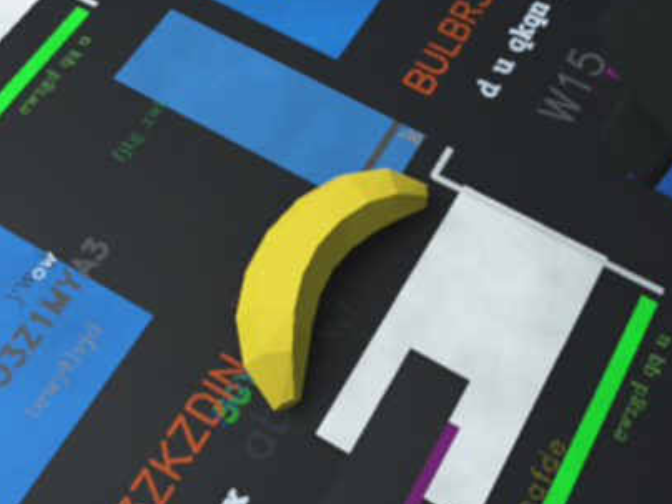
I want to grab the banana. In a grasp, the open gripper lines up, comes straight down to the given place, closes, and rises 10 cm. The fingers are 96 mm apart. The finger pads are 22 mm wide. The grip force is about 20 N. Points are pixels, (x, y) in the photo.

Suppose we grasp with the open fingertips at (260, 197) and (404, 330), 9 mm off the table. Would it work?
Yes.
